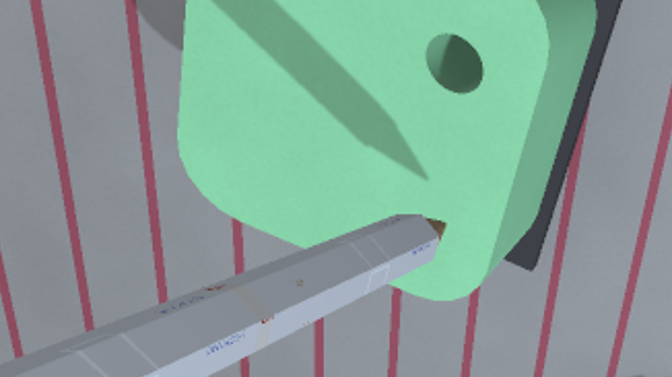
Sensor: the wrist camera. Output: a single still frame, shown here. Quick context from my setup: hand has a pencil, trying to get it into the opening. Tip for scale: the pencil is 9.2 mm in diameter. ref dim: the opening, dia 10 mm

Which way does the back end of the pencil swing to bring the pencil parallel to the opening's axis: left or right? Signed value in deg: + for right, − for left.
0.5
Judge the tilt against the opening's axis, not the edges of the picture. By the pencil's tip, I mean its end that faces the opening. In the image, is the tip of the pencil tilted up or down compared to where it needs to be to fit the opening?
down
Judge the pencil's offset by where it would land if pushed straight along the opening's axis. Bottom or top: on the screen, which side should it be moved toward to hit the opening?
top
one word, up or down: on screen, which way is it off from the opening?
down
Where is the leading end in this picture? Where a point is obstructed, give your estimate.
(444, 224)
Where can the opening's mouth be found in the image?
(454, 64)
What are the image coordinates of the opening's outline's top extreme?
(446, 33)
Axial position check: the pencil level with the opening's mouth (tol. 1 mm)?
no
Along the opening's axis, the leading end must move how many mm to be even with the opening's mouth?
9.3 mm
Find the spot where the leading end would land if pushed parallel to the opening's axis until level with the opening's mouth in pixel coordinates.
(462, 208)
